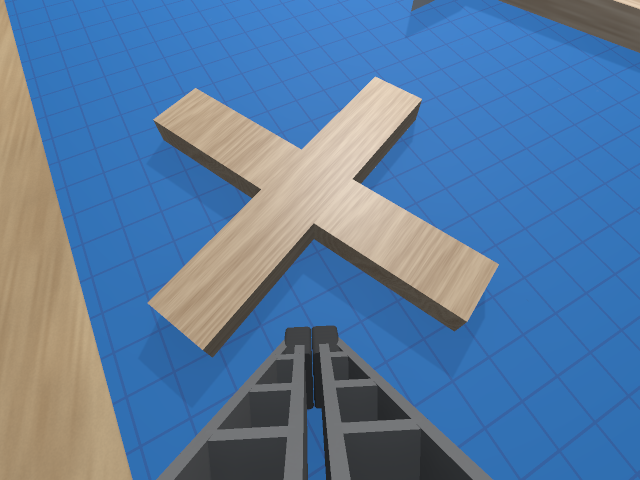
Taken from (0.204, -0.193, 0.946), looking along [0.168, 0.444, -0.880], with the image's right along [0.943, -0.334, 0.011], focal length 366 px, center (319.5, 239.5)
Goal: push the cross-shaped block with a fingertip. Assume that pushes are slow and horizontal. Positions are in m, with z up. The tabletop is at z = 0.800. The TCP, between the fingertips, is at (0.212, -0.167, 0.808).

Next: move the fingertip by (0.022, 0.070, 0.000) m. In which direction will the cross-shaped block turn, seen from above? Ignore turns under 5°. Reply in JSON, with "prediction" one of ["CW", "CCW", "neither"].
{"prediction": "neither"}

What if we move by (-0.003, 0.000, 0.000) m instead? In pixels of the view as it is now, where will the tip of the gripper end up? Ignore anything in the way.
(304, 354)
